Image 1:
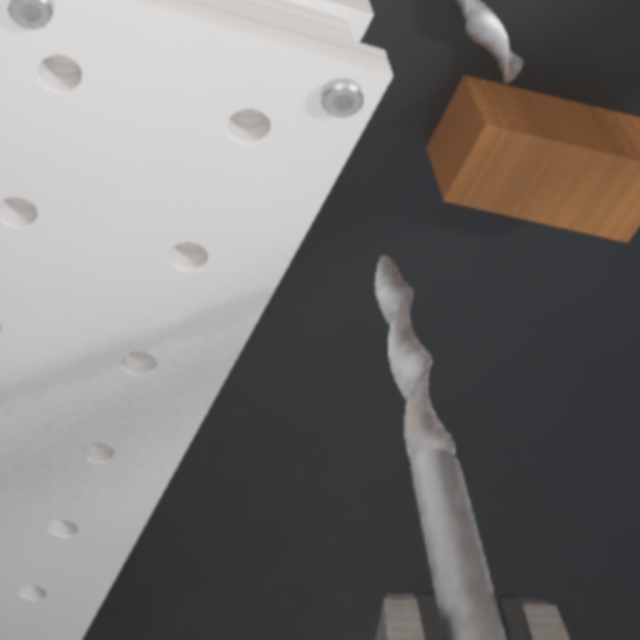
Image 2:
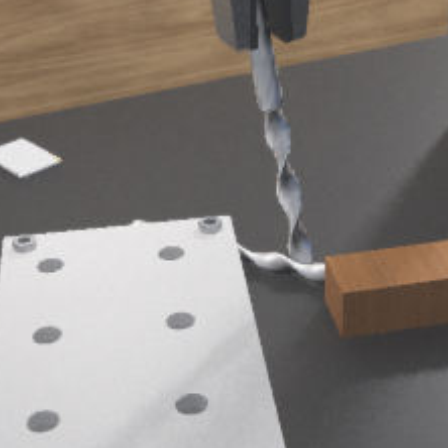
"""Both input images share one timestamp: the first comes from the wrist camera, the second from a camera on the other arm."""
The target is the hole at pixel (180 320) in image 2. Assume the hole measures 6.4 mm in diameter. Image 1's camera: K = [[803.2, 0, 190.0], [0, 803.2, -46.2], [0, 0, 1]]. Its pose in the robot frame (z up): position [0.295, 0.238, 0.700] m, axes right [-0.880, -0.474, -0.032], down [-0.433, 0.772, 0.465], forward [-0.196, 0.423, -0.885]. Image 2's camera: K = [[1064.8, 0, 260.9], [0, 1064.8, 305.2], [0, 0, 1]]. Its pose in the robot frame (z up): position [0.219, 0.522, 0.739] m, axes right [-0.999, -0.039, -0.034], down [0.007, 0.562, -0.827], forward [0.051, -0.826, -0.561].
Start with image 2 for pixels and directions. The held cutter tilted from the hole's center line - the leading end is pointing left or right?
right

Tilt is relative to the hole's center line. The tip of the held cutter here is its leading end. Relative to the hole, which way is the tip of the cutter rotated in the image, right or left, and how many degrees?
Right, 9 degrees

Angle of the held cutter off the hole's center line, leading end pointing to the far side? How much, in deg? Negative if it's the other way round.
-11

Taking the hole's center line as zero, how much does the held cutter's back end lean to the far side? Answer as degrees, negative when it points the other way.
11

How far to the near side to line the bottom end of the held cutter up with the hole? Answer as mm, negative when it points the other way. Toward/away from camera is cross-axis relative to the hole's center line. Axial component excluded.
15

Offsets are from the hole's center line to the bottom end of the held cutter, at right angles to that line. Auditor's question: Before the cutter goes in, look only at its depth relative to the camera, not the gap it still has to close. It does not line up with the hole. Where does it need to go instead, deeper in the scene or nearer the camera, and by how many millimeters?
Nearer the camera, 15 mm
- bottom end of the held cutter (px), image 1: (389, 269)
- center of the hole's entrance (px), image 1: (188, 257)
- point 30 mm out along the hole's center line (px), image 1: (180, 439)
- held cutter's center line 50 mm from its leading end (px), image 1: (463, 588)
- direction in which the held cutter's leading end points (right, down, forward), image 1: [0.10, -0.24, 0.97]
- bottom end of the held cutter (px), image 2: (302, 261)
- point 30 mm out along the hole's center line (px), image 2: (169, 199)
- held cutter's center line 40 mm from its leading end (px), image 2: (268, 89)
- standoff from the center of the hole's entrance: 4 mm
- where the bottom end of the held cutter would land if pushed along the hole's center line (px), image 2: (302, 276)
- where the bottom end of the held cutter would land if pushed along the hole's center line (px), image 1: (384, 249)

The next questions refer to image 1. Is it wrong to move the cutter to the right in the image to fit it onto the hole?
Yes

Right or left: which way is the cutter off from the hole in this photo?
It's off to the right.
